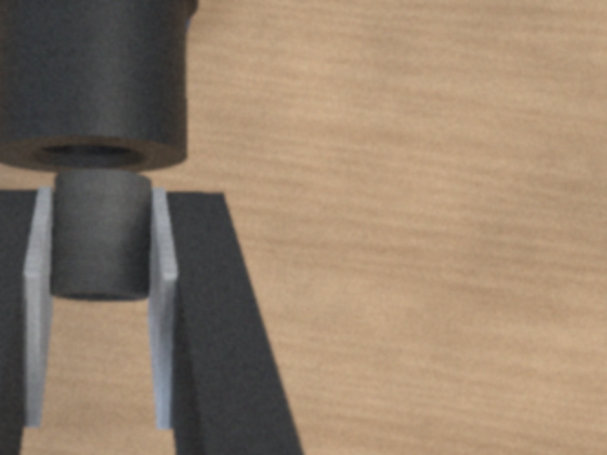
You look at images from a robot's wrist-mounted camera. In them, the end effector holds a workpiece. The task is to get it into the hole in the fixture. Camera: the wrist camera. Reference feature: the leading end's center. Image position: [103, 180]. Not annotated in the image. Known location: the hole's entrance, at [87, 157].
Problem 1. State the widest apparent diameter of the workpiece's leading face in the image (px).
98 px
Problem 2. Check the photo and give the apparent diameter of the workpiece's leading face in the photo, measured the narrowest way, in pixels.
21 px
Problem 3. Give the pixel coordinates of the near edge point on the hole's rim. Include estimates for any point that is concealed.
[87, 147]
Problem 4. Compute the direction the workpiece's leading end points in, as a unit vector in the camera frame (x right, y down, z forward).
[0.03, -0.96, 0.29]
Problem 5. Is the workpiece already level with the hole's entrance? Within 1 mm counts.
No
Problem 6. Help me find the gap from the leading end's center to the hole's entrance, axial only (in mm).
5.0 mm
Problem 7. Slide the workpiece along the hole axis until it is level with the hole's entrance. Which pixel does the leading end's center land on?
[103, 147]
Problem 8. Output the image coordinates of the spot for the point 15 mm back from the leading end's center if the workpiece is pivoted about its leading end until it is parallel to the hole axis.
[101, 282]
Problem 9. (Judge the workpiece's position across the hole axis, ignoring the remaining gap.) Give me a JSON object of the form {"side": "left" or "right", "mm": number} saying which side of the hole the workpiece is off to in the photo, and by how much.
{"side": "right", "mm": 2.5}
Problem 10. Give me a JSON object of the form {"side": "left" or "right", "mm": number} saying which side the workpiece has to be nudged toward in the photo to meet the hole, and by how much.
{"side": "left", "mm": 2.5}
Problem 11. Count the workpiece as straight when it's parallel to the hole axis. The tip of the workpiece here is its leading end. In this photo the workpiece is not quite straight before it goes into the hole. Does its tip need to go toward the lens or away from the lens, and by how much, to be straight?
Toward the lens, 2°
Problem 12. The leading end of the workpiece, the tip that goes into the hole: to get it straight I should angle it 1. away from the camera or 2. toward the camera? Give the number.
2
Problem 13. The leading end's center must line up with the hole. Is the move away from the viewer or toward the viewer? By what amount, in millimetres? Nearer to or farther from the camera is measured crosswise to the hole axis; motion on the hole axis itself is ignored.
Away, 7.8 mm
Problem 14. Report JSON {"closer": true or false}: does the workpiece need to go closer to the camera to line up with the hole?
{"closer": false}
